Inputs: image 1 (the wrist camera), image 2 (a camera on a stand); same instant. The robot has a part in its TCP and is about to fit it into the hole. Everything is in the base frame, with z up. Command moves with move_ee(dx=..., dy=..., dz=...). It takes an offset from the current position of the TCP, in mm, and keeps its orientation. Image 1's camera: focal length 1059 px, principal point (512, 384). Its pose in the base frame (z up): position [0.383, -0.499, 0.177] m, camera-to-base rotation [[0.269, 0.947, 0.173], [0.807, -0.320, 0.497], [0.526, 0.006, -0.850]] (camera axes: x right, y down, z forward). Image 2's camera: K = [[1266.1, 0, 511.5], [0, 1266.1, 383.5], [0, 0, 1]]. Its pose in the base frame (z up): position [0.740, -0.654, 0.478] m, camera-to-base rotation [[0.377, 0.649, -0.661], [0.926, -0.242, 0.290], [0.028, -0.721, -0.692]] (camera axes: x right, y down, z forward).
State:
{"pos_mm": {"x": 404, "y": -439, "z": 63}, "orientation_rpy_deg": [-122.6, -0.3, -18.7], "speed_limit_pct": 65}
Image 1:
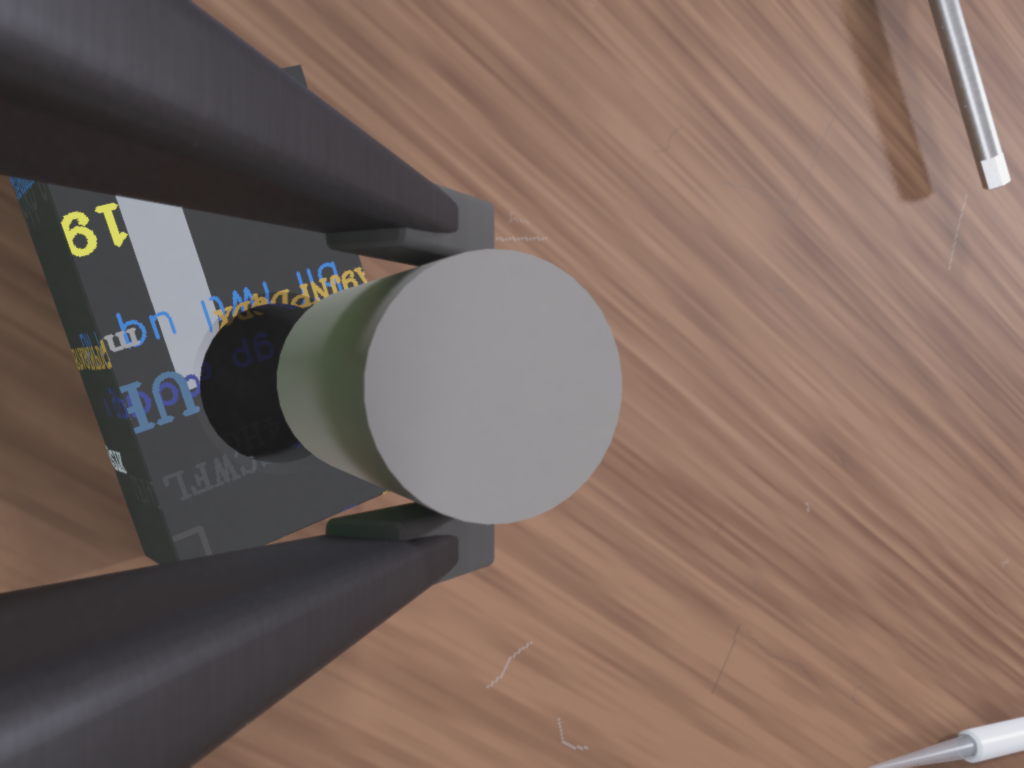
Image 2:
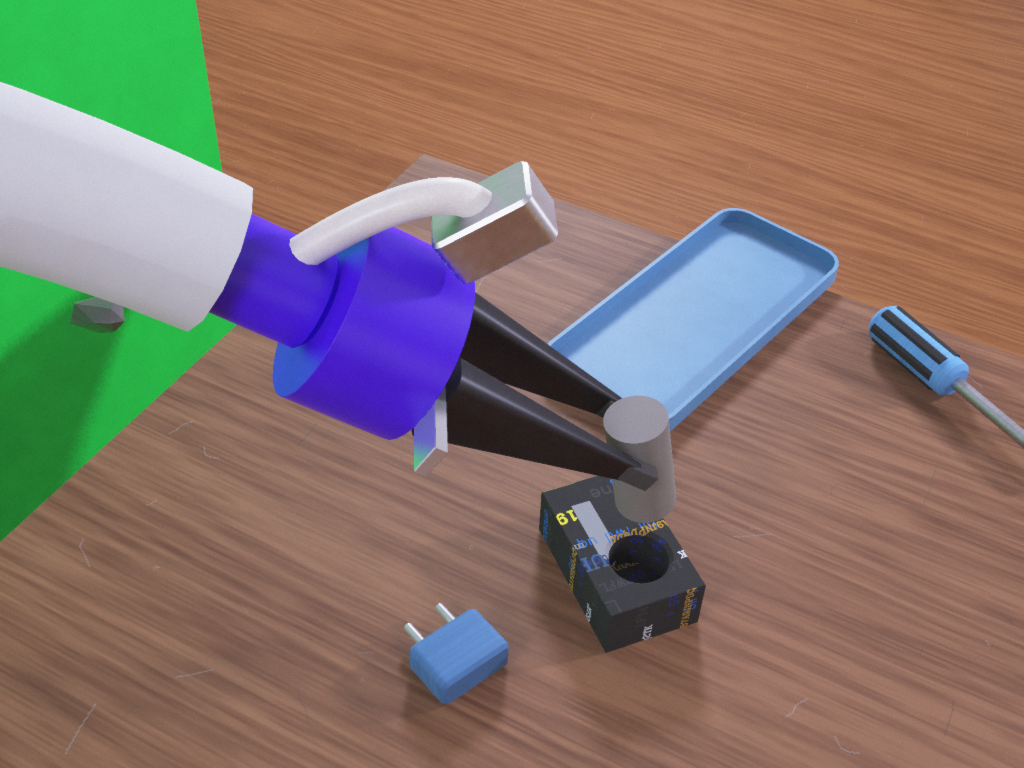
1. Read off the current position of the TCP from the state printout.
{"x": 404, "y": -439, "z": 63}
